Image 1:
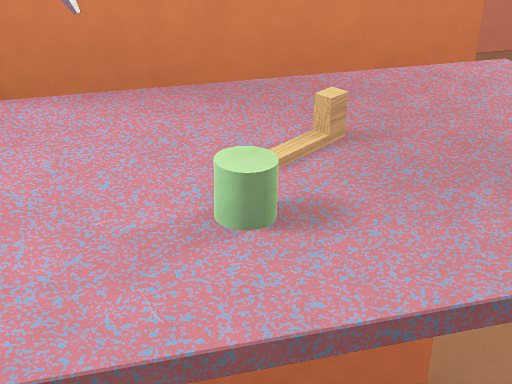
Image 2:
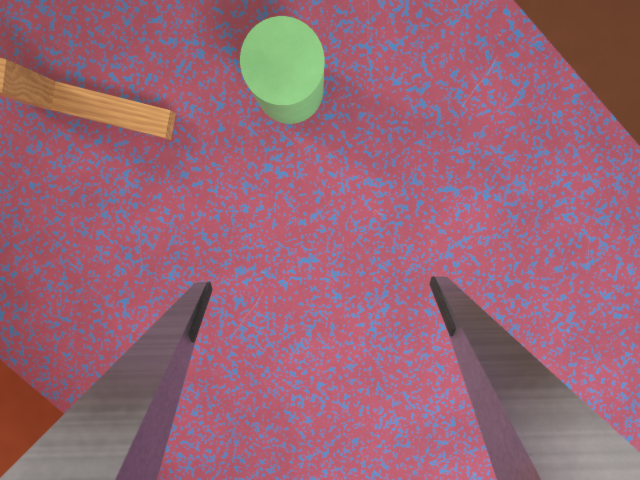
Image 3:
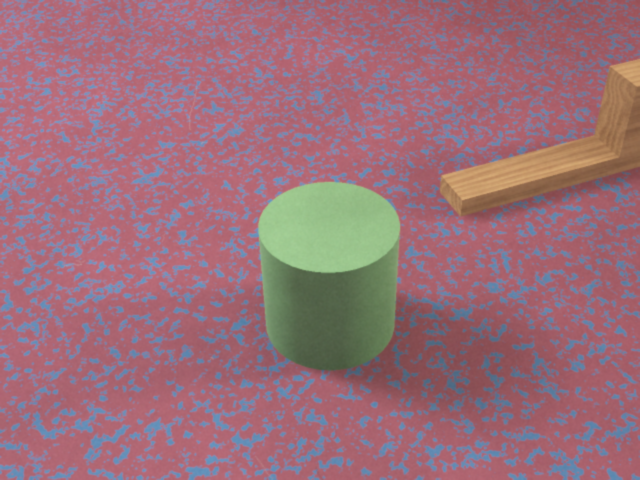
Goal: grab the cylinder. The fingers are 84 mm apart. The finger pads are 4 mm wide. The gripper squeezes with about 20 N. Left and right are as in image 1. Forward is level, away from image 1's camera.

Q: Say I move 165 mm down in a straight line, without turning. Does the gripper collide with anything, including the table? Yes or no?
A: No
